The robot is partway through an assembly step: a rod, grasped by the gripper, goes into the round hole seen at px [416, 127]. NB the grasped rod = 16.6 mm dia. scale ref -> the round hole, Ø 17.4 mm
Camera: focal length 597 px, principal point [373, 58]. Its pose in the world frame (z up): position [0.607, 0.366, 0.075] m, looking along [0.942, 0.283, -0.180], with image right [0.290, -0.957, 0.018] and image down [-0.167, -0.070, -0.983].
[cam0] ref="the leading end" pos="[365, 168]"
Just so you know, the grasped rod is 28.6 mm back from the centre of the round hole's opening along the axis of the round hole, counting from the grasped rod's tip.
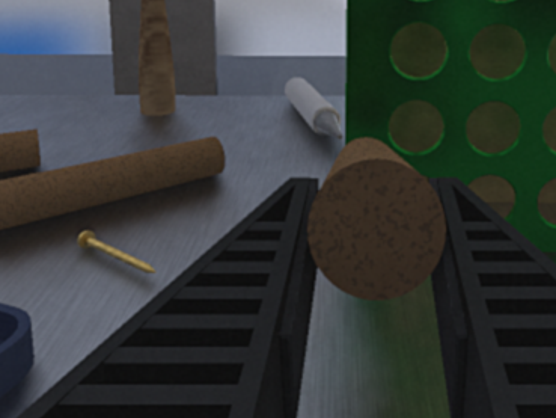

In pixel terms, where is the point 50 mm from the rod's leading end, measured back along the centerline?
[369, 189]
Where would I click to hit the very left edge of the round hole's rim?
[389, 130]
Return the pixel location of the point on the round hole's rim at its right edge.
[443, 123]
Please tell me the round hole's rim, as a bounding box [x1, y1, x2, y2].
[389, 101, 443, 153]
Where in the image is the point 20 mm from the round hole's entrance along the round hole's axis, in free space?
[421, 148]
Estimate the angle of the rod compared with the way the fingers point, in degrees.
24.1°
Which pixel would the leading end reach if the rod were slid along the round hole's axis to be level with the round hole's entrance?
[366, 136]
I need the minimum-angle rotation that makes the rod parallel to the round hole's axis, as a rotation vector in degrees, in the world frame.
[5, -16, -1]
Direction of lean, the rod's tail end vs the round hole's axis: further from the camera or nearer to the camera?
Nearer
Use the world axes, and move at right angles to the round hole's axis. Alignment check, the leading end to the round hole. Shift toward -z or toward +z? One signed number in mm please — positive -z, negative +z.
-3.1
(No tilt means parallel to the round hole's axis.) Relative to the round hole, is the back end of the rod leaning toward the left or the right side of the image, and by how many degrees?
Toward the right side, 3.1 degrees
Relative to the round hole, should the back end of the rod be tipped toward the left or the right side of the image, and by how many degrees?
Toward the left side, 3.1 degrees
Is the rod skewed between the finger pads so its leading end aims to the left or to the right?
Left
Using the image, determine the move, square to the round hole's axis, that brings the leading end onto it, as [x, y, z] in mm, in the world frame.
[4.7, -15.1, 3.1]
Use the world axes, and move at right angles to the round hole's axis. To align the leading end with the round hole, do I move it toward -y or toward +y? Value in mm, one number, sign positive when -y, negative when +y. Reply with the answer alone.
15.1
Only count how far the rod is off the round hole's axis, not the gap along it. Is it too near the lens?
No
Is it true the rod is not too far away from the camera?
No
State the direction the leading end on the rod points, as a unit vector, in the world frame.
[0.91, 0.30, -0.28]
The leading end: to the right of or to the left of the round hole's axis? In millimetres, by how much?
Left, 16.1 mm
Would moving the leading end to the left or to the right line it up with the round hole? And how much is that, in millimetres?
Right, 16.1 mm
